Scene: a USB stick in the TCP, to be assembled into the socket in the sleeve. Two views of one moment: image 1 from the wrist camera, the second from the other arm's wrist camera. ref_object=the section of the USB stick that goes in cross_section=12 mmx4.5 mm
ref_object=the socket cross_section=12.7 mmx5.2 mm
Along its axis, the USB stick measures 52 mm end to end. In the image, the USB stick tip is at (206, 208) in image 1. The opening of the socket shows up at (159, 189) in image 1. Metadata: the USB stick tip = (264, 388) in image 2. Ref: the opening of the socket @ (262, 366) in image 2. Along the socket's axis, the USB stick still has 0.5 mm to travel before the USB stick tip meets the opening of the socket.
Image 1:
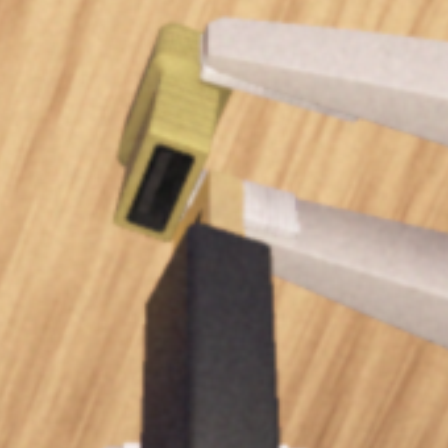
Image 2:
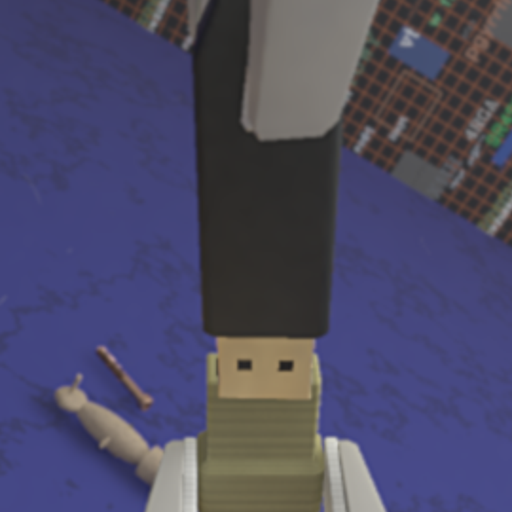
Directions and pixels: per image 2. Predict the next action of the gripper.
Swing the USB stick's tail end 7° away from the camera, pivoting on its tip. Roll it 4° counterclockwise, as seen from its tail end. Shift the USB stick 6.2 mm away from the camera. Then slide it straight in.
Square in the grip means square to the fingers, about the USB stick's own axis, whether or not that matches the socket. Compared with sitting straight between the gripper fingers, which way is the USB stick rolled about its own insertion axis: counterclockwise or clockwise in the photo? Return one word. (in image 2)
clockwise
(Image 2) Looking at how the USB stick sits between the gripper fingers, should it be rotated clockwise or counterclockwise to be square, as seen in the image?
Counterclockwise
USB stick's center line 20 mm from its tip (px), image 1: (207, 323)
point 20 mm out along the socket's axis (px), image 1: (138, 294)
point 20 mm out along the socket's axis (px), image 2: (267, 231)
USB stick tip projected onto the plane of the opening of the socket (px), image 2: (264, 391)
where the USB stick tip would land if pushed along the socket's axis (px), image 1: (207, 206)
